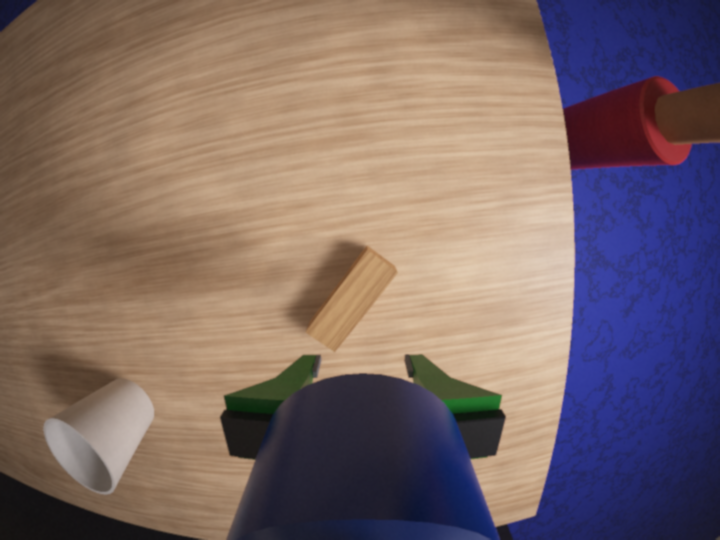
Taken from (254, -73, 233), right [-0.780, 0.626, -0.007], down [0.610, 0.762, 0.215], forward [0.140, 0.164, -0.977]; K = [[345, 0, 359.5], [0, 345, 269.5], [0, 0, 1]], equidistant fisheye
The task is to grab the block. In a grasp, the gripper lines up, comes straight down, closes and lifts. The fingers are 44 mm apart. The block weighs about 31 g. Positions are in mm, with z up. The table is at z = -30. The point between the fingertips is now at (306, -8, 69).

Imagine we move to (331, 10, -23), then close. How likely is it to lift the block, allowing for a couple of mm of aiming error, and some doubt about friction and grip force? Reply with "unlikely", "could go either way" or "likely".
unlikely
